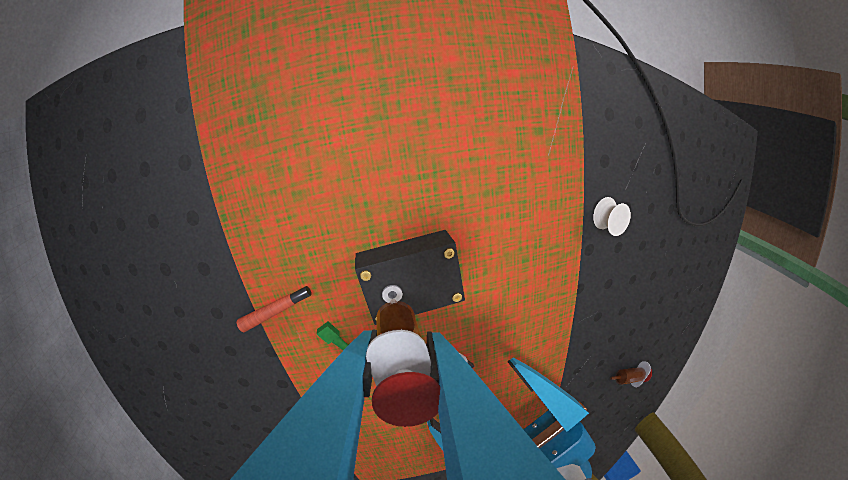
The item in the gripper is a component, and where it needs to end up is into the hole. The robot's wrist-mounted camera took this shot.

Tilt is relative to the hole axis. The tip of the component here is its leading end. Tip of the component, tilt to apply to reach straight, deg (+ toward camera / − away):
9.9°
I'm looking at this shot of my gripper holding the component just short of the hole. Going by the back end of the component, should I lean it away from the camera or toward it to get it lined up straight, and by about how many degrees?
Away from the camera, 9.9°
